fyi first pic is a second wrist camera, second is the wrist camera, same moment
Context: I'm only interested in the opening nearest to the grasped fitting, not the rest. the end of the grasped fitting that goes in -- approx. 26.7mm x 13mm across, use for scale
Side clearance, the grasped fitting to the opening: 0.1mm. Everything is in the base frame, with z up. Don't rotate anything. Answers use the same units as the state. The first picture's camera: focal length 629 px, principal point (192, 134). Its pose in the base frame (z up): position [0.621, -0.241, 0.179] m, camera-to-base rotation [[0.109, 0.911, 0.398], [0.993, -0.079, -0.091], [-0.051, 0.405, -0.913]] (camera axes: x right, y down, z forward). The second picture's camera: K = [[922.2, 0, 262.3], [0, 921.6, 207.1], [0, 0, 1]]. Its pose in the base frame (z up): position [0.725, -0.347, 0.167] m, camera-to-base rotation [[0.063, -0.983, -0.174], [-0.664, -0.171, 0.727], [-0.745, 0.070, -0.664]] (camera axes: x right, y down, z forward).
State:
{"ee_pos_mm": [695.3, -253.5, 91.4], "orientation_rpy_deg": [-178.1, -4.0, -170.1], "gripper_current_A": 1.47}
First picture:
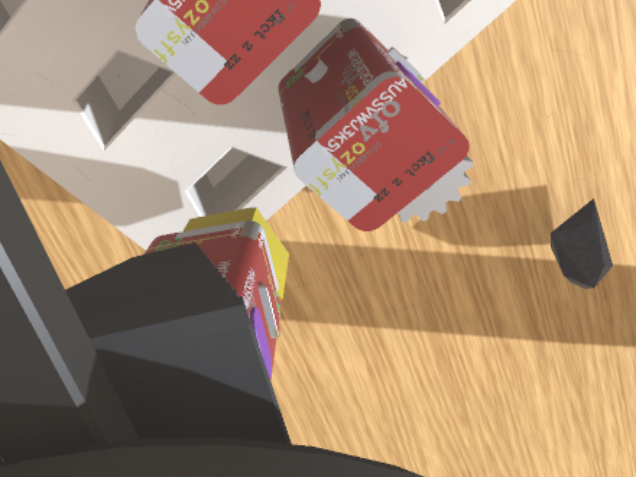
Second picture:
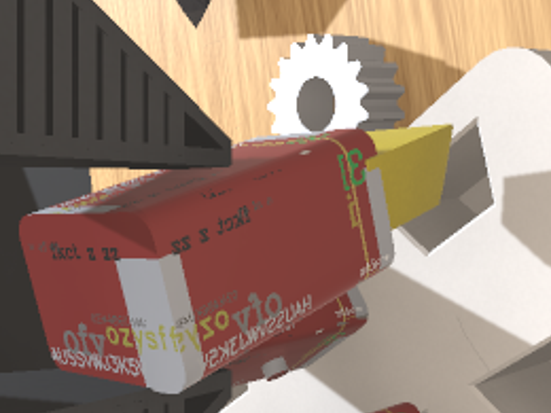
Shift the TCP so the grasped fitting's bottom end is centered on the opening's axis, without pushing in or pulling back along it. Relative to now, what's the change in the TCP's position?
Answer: [-7.0, -0.5, 0.0]
